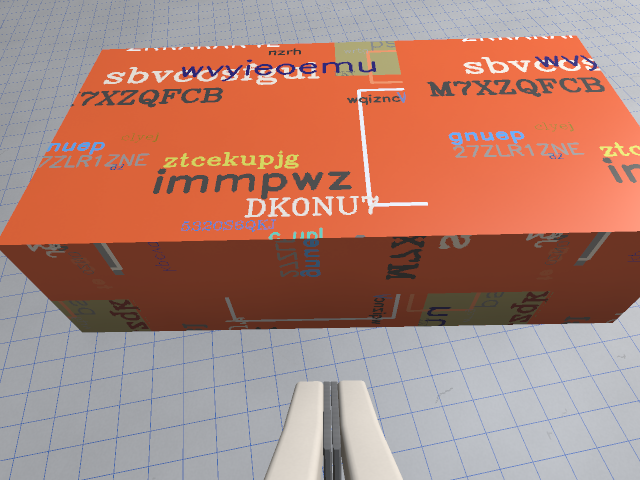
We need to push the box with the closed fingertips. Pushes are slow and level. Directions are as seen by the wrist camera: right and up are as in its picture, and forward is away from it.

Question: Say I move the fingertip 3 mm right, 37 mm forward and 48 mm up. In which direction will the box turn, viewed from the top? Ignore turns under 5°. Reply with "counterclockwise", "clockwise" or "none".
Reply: none
